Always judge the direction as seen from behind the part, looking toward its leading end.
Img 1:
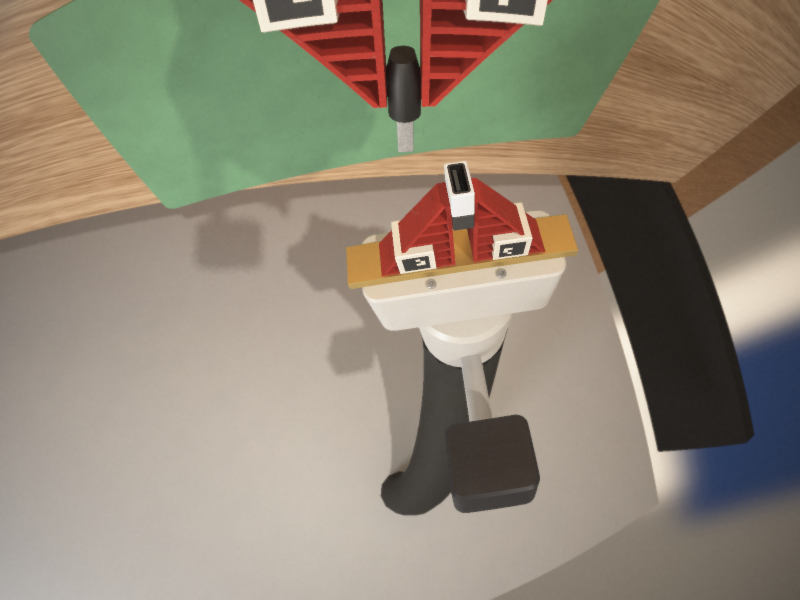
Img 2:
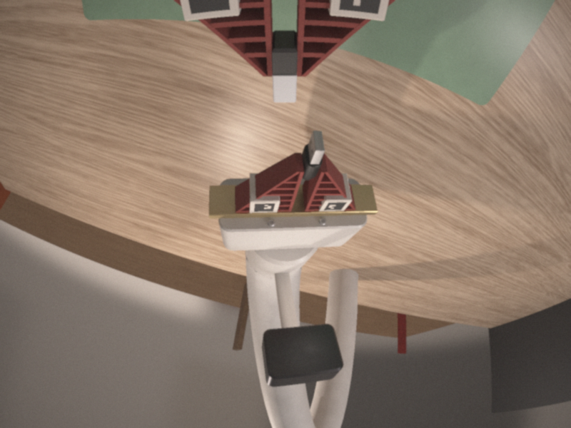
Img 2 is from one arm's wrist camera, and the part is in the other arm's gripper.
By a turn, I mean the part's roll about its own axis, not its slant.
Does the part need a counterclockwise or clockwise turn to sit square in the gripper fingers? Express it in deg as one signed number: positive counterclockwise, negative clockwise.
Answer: -1.3
